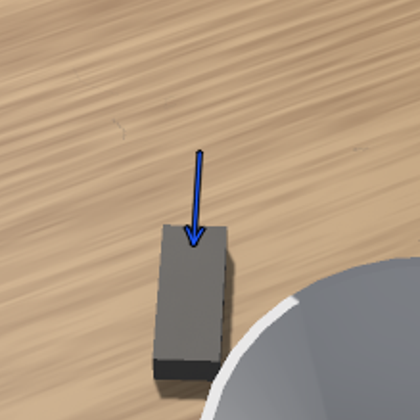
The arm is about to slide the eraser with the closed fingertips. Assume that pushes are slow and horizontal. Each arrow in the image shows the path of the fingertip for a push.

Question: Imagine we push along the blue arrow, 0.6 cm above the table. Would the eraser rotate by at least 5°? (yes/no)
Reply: no
